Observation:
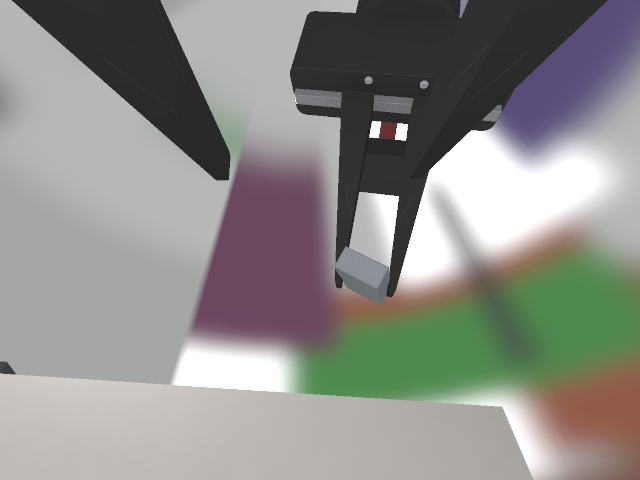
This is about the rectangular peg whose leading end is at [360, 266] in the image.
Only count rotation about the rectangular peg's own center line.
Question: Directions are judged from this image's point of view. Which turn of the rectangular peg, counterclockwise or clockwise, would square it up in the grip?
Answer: Counterclockwise
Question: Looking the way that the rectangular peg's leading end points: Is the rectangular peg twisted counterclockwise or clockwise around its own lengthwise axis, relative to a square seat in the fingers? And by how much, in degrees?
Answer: Counterclockwise, 19 degrees
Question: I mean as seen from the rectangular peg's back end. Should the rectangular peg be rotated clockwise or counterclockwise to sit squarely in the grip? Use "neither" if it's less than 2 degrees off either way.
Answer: Clockwise
